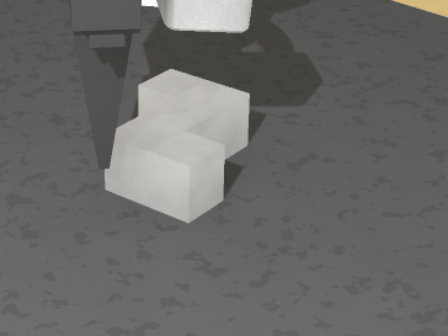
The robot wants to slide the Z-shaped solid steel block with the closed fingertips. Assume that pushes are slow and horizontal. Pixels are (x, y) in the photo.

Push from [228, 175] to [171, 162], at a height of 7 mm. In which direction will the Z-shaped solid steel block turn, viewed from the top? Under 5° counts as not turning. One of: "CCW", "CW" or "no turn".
CW
